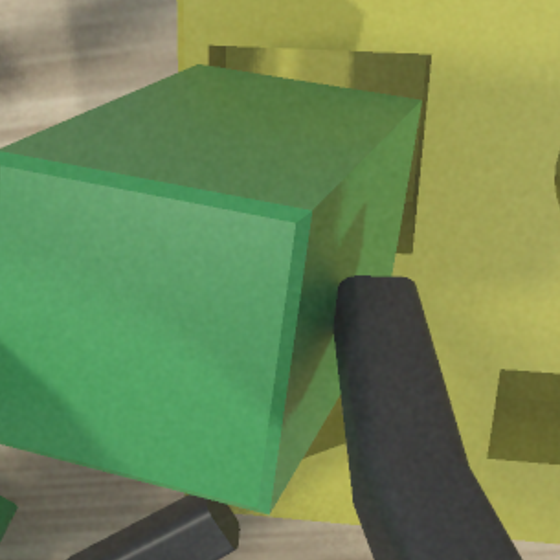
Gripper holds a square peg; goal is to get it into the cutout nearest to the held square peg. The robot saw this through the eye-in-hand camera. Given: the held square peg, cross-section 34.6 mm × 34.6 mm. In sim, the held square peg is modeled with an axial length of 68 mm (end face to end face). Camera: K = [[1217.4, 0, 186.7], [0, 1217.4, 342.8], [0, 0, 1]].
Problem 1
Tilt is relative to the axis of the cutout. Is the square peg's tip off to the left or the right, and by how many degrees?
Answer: The right, 11.7°

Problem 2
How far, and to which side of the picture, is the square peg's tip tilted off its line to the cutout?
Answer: 11.7° to the right

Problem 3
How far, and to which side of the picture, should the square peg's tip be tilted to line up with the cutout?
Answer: 11.7° to the left

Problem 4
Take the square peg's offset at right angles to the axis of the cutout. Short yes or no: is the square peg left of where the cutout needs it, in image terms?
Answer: Yes

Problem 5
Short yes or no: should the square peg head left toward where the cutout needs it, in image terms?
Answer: No

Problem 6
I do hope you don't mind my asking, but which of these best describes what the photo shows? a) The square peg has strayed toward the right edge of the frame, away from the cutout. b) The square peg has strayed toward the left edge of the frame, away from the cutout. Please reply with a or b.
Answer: b

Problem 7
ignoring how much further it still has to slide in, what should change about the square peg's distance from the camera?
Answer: make it closer

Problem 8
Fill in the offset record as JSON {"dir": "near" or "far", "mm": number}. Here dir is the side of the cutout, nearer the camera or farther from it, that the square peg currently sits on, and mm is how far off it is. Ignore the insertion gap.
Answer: {"dir": "far", "mm": 1.3}

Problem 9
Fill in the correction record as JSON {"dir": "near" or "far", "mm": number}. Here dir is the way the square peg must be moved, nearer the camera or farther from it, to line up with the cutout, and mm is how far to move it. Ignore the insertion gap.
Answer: {"dir": "near", "mm": 1.3}

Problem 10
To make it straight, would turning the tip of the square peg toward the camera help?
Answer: Yes

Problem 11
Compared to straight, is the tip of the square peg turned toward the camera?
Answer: No

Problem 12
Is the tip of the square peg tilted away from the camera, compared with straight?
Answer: Yes

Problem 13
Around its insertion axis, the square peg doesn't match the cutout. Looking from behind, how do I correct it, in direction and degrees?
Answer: Counter-clockwise by 3.7°

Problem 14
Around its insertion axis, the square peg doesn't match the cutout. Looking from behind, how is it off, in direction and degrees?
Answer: Clockwise by 3.7°
